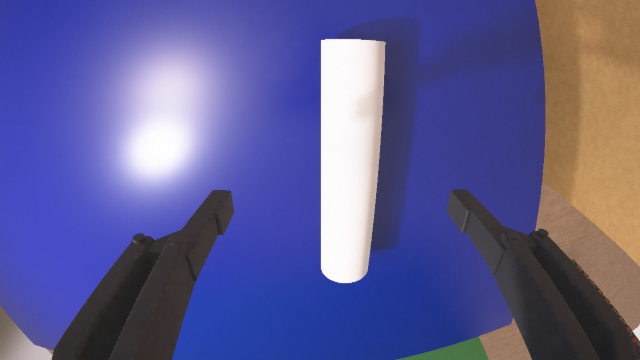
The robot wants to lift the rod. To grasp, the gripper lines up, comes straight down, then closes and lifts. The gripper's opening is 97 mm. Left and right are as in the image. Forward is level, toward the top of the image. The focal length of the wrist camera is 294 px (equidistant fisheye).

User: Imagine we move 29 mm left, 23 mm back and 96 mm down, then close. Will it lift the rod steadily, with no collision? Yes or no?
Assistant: No
